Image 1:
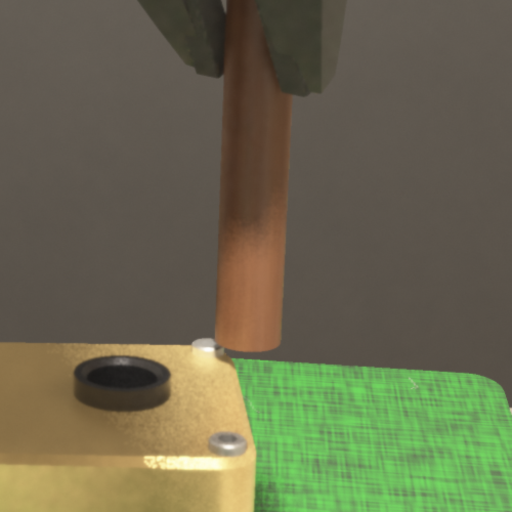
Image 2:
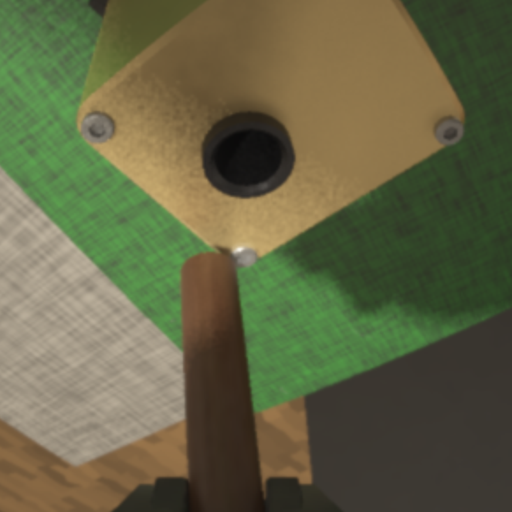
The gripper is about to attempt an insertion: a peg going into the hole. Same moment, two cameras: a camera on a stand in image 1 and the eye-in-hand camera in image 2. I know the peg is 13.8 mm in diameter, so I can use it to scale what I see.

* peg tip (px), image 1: [247, 340]
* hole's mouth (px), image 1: [122, 372]
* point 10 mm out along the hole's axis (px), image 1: [122, 325]
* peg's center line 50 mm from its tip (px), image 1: [257, 108]
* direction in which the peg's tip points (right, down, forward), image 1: [0.01, 0.96, 0.27]
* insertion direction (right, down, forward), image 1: [0.01, 0.96, 0.27]
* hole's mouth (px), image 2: [249, 162]
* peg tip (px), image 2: [208, 272]
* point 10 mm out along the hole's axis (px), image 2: [254, 191]
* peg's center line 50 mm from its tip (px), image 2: [223, 460]
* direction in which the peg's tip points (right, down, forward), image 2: [-0.07, -0.73, 0.68]
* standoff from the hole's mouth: 0 mm
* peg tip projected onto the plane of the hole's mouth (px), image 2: [208, 272]
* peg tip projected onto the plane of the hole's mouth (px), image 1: [247, 340]
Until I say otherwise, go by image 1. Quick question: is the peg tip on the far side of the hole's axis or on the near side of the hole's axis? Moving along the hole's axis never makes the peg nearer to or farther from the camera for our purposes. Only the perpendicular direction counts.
far side
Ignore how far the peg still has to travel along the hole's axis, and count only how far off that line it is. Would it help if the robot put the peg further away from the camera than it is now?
No
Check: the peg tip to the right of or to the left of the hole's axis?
right
